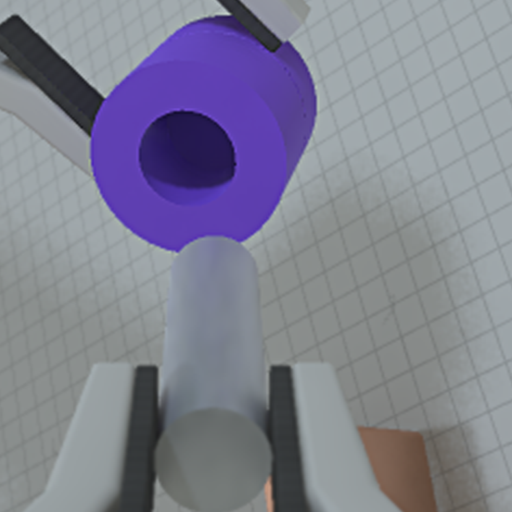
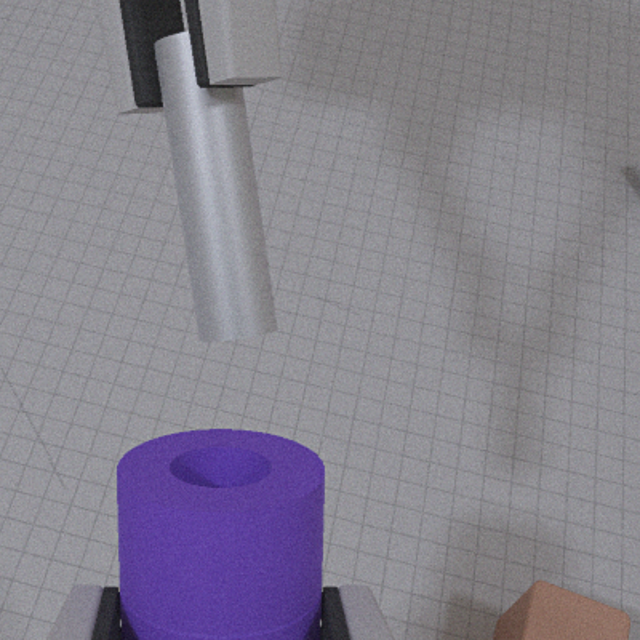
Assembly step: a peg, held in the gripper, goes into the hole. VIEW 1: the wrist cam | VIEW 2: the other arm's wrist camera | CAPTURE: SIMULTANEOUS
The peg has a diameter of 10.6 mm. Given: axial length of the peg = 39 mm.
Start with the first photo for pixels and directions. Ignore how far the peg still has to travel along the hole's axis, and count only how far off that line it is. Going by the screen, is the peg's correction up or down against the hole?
The correction is up on the screen.

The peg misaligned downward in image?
Yes

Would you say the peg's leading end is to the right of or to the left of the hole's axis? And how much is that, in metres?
0.007 m right
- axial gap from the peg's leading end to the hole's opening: 0.014 m
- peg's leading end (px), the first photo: [214, 277]
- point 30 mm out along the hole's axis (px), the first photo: [119, 250]
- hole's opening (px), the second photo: [220, 466]
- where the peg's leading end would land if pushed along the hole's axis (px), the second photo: [238, 432]
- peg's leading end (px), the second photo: [238, 334]
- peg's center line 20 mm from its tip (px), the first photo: [213, 359]
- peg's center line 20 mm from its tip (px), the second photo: [216, 185]
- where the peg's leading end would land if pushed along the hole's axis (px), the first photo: [238, 233]

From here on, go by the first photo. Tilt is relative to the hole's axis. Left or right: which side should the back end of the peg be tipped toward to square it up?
Left

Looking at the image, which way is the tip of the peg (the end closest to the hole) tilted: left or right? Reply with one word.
left
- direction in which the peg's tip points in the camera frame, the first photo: [-0.02, -0.22, 0.98]
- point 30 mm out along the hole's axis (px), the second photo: [220, 229]
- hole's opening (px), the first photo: [186, 158]
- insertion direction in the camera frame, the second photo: [0.00, 0.97, 0.24]

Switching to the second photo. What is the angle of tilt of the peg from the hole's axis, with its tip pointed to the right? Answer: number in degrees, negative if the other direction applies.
9

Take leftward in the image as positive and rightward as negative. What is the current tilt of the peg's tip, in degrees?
-9°

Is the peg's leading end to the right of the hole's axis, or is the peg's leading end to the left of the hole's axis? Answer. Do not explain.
right
